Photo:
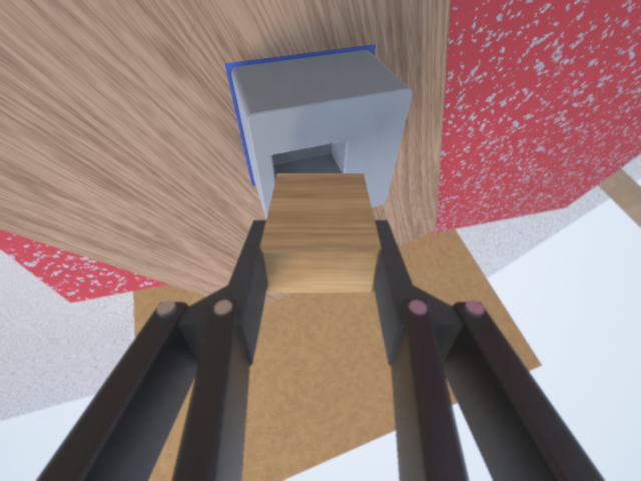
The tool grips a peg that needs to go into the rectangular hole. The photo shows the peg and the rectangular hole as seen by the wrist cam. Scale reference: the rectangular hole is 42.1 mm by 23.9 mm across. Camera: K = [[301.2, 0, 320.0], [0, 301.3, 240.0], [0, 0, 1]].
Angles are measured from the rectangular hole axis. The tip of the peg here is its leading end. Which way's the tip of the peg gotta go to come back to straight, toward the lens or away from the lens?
Toward
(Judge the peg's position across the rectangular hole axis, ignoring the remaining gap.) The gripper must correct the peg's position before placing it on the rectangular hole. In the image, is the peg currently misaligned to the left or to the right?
To the left
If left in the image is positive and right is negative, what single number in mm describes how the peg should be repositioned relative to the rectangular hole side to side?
-1.7 mm
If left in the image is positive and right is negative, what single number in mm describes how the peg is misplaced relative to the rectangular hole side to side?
+1.7 mm
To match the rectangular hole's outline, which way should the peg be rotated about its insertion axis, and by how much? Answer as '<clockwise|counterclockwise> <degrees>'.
counterclockwise 2
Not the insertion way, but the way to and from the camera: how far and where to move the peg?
5.2 mm farther from the camera
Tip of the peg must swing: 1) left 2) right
1
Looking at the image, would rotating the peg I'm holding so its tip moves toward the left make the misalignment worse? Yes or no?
No
